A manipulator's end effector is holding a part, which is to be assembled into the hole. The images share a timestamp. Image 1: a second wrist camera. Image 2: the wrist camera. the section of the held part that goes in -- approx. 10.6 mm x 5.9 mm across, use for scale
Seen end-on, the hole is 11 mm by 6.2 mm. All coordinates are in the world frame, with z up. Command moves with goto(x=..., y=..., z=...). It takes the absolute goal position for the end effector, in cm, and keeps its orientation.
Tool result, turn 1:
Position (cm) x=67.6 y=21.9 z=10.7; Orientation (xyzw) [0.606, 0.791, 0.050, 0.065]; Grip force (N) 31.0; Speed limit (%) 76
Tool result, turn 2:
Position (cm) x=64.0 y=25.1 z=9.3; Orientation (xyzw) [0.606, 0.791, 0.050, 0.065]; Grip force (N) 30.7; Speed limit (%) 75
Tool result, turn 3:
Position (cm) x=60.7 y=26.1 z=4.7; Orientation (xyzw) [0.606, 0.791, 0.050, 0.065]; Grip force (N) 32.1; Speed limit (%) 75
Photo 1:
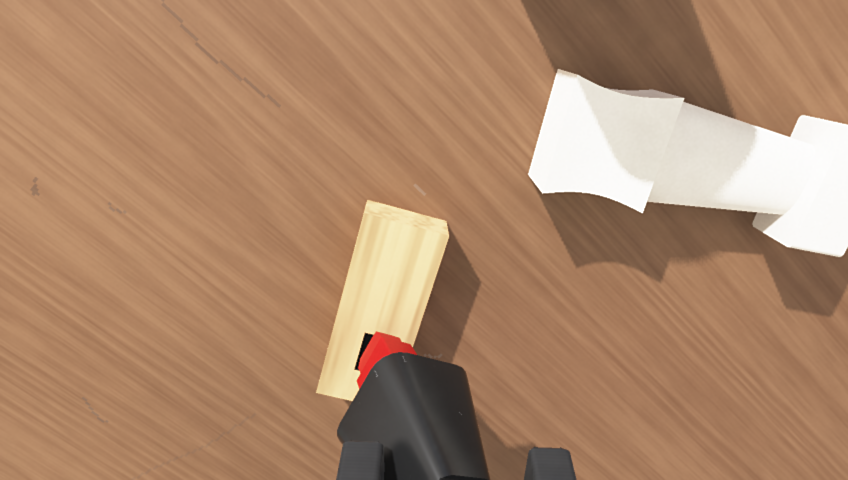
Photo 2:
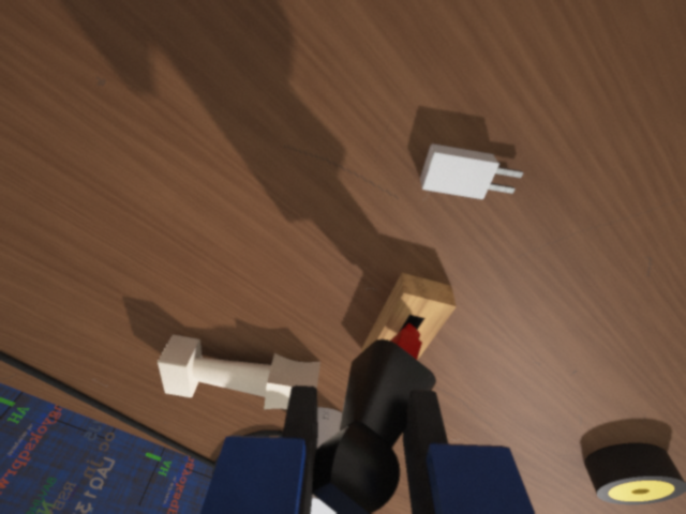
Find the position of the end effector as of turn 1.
x=67.6 y=21.9 z=10.7
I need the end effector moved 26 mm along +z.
goto(x=60.7, y=26.1, z=7.3)
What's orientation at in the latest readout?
[0.606, 0.791, 0.050, 0.065]
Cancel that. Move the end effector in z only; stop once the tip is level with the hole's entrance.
goto(x=60.7, y=26.1, z=4.6)
